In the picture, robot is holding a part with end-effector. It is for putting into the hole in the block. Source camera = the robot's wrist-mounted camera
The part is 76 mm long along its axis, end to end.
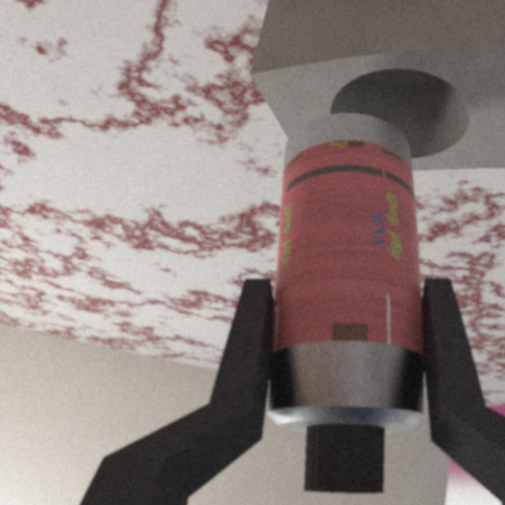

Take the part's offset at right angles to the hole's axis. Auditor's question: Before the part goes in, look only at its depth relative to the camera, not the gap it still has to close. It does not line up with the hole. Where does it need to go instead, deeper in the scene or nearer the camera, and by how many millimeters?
Deeper in the scene, 8.6 mm

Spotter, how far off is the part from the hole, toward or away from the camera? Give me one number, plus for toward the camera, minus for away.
+8.6 mm

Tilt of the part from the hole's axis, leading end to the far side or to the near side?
far side

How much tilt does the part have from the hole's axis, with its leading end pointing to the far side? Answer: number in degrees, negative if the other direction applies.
2

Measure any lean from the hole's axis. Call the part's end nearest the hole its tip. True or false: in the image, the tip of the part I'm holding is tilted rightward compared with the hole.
False

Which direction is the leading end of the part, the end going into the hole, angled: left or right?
left
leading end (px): (347, 148)
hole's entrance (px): (400, 118)
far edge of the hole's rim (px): (396, 158)
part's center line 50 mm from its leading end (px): (347, 356)
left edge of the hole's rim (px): (330, 115)
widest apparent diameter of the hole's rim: 140 px
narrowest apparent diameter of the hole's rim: 90 px
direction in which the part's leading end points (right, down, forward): [0.05, -0.95, 0.31]
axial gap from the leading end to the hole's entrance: 18.0 mm
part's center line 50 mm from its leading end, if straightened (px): (329, 357)
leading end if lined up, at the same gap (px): (400, 172)
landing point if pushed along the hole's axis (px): (351, 94)
